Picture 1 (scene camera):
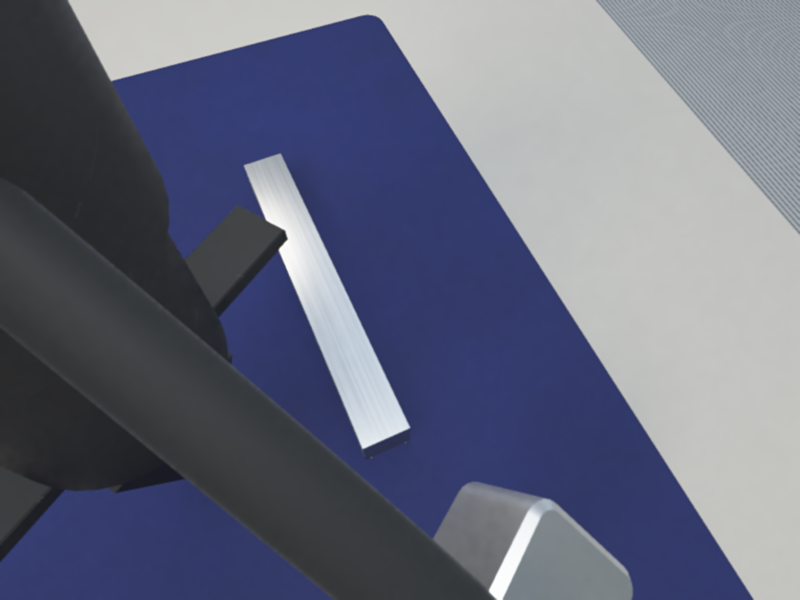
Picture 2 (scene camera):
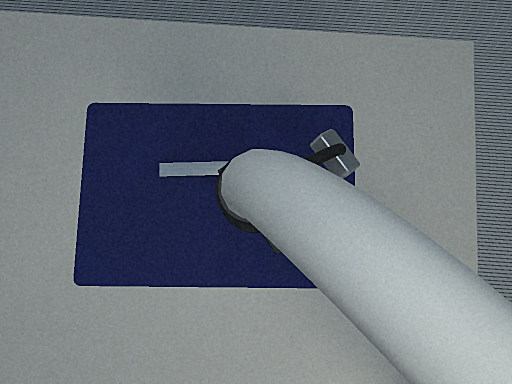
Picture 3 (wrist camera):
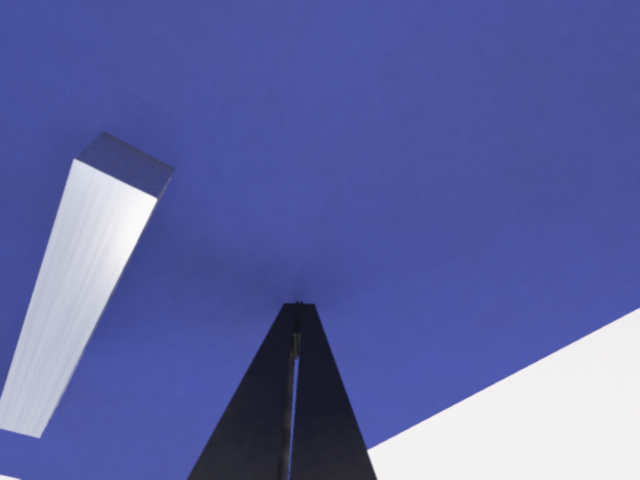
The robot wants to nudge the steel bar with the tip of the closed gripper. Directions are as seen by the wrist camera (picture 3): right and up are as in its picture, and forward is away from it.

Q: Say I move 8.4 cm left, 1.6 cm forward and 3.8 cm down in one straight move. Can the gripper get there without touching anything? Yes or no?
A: Yes

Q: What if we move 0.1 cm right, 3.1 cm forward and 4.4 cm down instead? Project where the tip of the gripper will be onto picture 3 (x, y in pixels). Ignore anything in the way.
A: (305, 403)

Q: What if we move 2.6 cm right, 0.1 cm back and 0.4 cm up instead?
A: (373, 303)

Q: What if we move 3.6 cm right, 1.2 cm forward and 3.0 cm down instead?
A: (394, 385)

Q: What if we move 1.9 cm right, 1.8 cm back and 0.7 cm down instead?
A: (359, 346)
